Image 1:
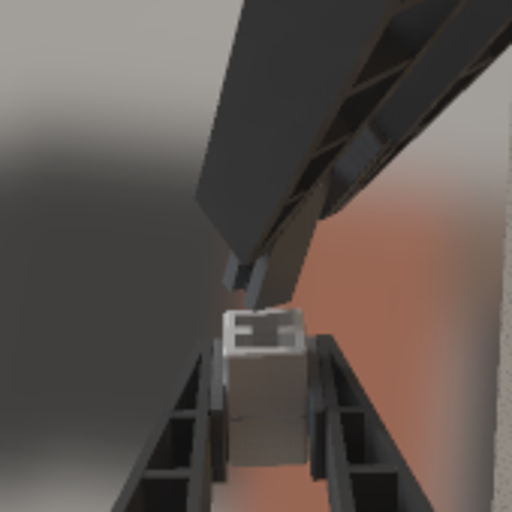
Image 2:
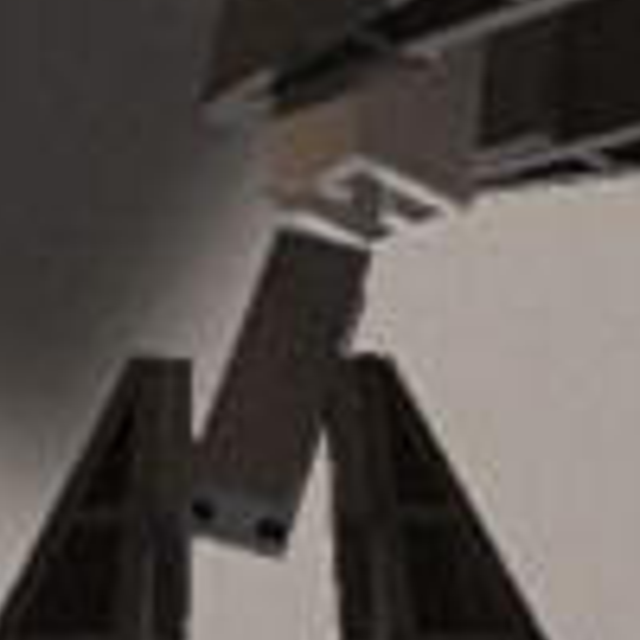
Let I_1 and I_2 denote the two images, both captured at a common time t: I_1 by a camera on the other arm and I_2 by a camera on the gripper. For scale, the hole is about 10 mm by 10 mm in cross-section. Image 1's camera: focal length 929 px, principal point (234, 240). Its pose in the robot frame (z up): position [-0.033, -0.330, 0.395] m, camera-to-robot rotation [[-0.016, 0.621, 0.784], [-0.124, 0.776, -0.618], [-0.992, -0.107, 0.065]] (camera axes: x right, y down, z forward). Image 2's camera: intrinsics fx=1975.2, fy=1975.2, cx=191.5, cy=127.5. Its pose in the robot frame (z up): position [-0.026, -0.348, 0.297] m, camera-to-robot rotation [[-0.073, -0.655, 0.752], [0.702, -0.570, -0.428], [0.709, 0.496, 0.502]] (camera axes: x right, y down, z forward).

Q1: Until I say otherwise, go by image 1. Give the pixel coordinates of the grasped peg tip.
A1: (256, 292)
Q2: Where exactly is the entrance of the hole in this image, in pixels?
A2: (264, 330)
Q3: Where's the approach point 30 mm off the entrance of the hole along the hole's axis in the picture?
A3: (259, 165)
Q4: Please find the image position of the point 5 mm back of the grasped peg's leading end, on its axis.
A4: (263, 269)
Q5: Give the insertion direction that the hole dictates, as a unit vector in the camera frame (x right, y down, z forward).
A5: [0.04, 0.88, 0.48]
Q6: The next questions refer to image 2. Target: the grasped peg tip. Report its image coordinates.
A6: (322, 266)
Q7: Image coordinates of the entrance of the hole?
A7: (365, 208)
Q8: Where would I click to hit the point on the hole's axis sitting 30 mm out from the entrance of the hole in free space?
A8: (333, 539)
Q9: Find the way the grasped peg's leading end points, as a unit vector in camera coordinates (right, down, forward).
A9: [0.31, -0.72, 0.63]
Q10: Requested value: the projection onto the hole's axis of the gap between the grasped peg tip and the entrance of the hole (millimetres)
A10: 3.2 mm
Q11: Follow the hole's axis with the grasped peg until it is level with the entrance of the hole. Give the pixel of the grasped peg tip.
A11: (325, 234)
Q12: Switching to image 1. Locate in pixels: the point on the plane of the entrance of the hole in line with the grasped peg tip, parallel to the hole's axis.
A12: (256, 308)
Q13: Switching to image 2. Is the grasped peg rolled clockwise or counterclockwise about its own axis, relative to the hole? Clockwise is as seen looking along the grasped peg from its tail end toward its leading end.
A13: counterclockwise
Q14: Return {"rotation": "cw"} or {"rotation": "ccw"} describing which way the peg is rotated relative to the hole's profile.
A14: {"rotation": "ccw"}
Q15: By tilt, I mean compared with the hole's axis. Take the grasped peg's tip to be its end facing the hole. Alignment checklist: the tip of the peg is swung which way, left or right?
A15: right
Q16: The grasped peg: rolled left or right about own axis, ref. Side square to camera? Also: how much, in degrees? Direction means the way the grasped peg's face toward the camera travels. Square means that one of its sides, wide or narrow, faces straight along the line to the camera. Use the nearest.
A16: Can't tell exactly from this view: probably between 28° left and 3° right. A closer look or another angle would help.
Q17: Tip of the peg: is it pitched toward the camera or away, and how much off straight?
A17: Away, 13°
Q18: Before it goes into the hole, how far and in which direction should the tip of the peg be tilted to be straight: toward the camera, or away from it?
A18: 13° toward the camera
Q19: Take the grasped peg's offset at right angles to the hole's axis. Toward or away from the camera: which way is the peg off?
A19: Away from the camera
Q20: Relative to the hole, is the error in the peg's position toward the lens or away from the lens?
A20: Away from the lens
